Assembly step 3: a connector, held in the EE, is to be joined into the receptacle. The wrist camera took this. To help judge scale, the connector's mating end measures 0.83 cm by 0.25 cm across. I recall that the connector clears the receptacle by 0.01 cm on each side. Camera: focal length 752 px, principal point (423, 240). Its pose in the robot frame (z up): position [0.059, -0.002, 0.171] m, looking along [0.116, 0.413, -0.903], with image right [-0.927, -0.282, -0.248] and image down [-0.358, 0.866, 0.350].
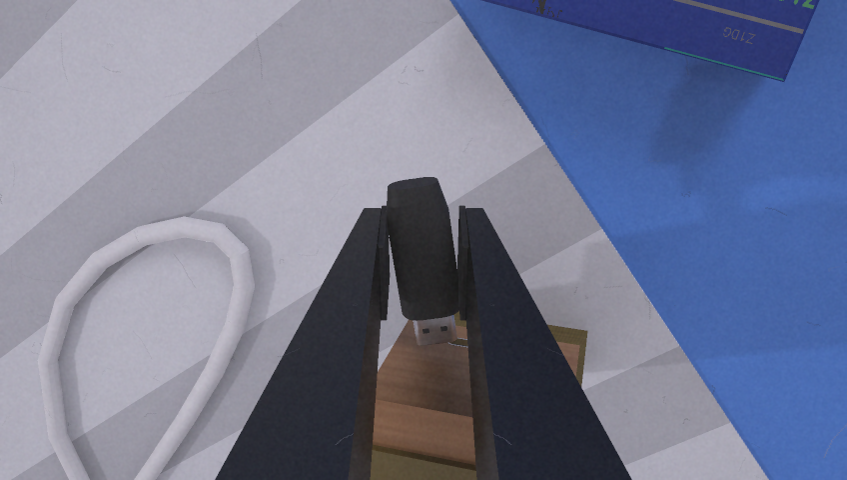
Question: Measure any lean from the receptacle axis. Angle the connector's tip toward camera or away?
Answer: away
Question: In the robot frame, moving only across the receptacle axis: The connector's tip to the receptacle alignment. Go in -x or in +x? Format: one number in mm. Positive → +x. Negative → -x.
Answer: -5
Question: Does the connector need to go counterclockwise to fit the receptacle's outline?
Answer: No
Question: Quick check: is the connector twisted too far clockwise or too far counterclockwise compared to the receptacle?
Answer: counterclockwise
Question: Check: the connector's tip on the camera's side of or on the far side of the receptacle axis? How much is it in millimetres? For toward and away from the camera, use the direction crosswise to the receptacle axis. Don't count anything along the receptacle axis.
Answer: camera's side, 5 mm
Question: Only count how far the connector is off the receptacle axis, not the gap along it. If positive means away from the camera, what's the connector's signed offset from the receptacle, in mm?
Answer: -5 mm
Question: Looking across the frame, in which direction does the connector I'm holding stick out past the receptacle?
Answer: To the left.
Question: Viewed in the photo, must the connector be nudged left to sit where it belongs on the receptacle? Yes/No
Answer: No
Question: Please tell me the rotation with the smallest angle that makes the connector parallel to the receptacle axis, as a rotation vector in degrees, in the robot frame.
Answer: [0, 0, -11]
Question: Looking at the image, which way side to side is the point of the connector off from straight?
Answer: Right
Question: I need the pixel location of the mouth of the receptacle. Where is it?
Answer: (468, 343)
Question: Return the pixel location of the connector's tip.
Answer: (437, 341)
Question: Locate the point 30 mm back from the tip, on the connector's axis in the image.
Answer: (415, 201)
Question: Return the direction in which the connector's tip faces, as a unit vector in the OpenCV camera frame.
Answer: [0.14, 0.93, 0.33]
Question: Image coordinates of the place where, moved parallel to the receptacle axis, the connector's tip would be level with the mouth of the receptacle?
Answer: (436, 353)
